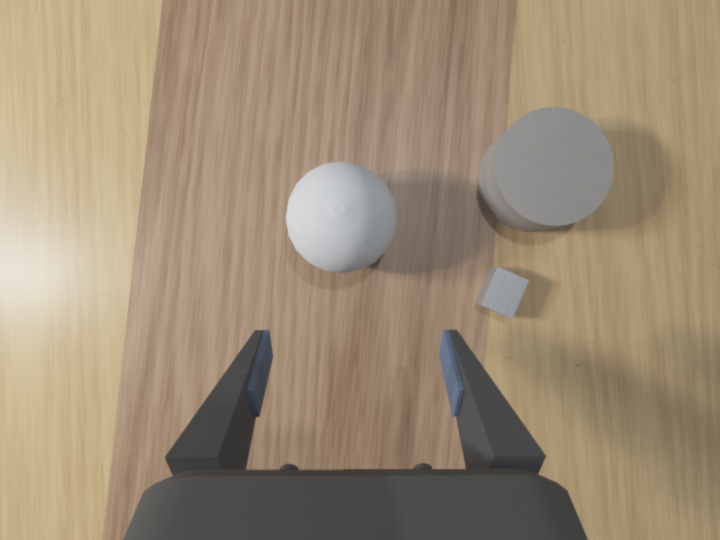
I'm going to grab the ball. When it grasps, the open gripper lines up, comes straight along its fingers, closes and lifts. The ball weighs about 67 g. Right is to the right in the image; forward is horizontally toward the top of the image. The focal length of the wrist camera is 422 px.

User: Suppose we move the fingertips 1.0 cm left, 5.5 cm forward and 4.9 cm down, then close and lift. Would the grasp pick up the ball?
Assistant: Yes.
